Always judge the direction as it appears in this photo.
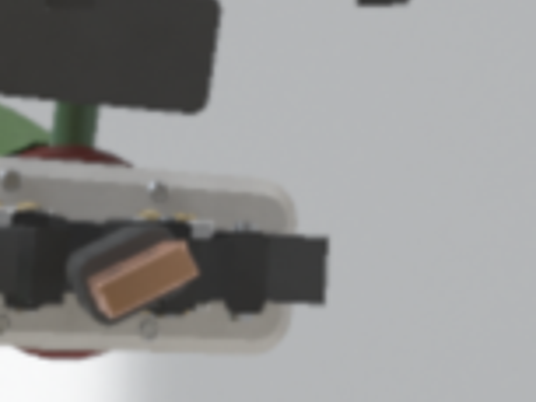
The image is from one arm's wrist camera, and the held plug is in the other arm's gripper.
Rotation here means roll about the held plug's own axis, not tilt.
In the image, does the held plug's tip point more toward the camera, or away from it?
Toward
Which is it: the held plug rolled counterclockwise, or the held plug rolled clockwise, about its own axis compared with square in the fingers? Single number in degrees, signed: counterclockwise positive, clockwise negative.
29.4
